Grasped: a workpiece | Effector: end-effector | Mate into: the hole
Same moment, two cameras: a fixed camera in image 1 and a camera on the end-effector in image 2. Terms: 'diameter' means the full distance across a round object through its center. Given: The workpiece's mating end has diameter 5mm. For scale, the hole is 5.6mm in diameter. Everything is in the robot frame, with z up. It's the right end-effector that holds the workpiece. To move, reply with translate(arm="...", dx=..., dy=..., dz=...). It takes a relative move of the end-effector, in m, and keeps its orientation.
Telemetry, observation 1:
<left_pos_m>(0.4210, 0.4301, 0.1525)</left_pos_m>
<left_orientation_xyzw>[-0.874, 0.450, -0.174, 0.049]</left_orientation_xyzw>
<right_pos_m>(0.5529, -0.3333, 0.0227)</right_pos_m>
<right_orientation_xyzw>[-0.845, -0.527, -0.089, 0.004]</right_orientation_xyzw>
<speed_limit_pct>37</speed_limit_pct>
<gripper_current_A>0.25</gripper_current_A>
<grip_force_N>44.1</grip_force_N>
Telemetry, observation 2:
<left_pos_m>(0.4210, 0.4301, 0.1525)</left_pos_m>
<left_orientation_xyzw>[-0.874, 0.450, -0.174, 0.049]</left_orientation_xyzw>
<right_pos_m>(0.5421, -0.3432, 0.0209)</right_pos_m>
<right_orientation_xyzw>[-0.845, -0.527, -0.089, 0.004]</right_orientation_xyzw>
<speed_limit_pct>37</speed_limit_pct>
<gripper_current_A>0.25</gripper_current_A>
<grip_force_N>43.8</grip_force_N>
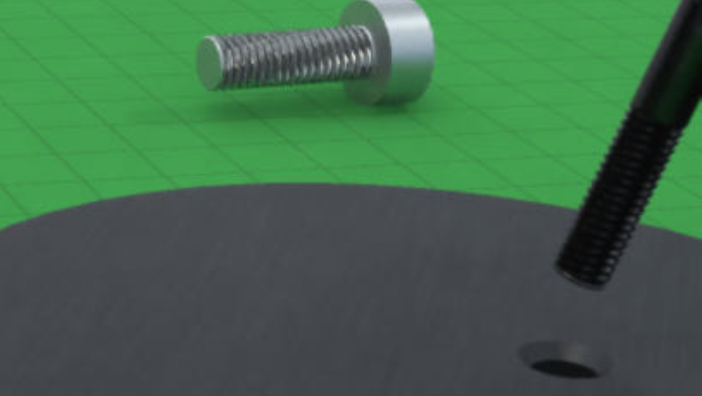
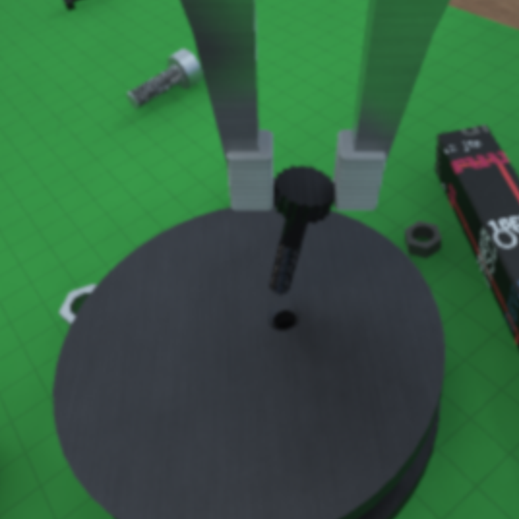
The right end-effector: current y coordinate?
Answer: -0.3432
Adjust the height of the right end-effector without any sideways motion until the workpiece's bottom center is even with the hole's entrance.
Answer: translate(arm="right", dx=0.0000, dy=0.0000, dz=-0.0058)
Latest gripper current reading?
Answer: 0.25 A
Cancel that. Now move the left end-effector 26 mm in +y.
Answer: translate(arm="left", dx=0.0000, dy=0.0260, dz=0.0000)
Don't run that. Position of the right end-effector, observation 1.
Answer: (0.5529, -0.3333, 0.0227)
